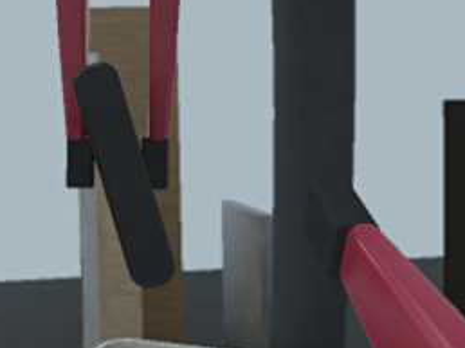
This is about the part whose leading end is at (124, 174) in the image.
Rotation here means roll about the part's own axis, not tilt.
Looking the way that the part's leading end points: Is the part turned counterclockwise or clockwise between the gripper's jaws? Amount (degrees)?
16.9° clockwise
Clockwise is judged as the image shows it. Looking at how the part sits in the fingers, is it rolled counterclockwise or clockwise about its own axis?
counterclockwise
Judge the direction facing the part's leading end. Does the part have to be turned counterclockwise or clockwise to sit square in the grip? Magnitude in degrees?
16.9° clockwise
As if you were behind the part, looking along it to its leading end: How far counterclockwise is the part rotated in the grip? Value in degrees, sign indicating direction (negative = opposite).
-16.9
